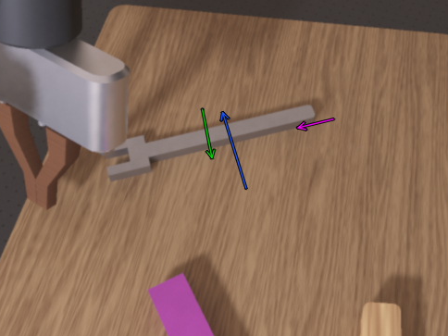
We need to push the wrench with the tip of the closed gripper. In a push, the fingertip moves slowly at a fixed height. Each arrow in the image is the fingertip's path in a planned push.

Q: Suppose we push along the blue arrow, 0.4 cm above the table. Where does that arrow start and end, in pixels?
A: From [246, 188] to [222, 112]

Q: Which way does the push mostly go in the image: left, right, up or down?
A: up

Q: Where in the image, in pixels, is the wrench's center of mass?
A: [202, 140]

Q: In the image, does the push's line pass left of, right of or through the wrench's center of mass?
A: Right of it

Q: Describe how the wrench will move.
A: It slides, and turns counterclockwise by about 30° (seen from above).
